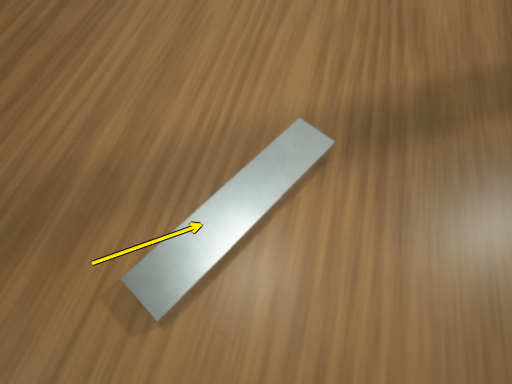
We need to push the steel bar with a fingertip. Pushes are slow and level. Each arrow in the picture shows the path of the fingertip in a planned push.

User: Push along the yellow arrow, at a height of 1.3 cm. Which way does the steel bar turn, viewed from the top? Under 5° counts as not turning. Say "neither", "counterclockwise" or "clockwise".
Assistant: counterclockwise

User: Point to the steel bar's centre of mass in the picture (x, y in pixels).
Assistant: (241, 208)
